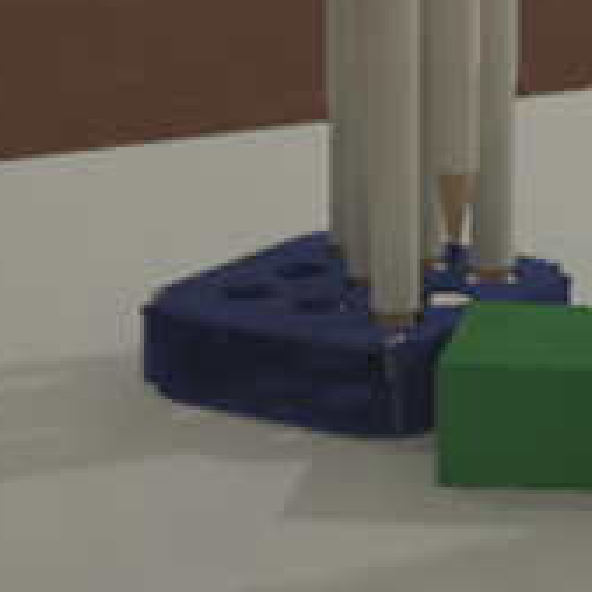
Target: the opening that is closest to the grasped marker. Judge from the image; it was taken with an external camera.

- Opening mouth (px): [444, 295]
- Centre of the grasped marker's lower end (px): [454, 265]
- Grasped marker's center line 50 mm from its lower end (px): [455, 69]
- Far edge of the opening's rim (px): [445, 287]
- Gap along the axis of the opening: 7.9 mm
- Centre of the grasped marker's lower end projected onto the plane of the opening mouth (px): [454, 295]

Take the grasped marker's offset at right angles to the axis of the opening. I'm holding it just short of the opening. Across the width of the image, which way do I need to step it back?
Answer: To the left.

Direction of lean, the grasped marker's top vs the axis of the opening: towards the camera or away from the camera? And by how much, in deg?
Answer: 0°

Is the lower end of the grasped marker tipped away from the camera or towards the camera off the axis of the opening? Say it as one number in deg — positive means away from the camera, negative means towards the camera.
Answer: 0

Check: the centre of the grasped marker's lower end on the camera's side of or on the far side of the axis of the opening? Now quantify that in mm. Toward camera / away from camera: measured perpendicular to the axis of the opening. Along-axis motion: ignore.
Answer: Unclear from this view: somewhere between 6.0 mm to the camera's side and 7.0 mm to the far side. I'd look again from closer, or from another side.
